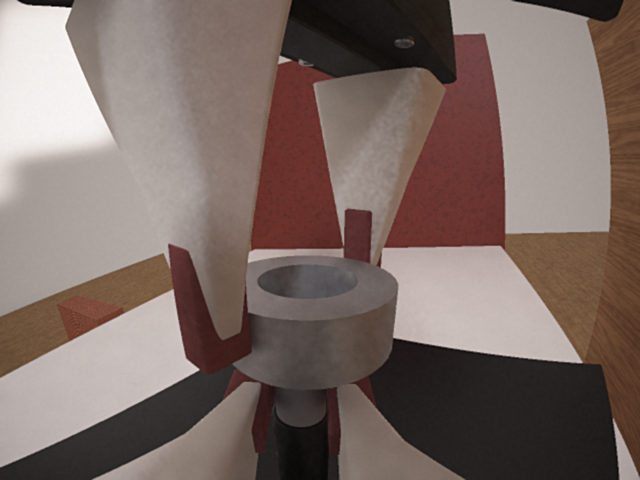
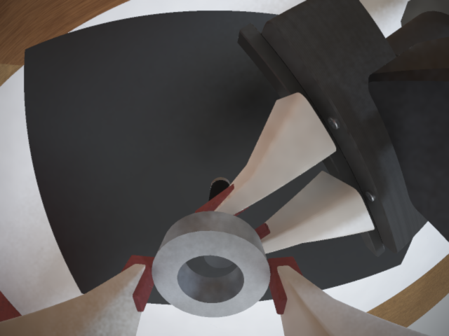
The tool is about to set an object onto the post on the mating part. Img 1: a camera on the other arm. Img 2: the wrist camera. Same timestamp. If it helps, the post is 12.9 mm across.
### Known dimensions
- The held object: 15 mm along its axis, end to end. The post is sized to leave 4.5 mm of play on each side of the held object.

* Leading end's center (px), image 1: (307, 337)
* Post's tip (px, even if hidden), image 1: (299, 345)
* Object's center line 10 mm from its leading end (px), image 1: (307, 298)
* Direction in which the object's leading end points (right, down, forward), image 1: [-0.01, 0.98, 0.22]
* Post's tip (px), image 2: (220, 255)
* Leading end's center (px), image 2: (212, 256)
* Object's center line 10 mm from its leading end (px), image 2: (211, 272)
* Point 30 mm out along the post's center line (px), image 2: (220, 314)
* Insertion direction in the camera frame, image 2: [-0.01, -0.21, 0.98]
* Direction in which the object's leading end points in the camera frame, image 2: [-0.01, -0.21, 0.98]
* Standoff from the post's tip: 0.8 mm
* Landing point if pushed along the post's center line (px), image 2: (212, 255)
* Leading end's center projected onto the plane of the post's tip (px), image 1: (307, 340)
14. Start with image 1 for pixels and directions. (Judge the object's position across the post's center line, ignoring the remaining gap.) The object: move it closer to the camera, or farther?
Closer
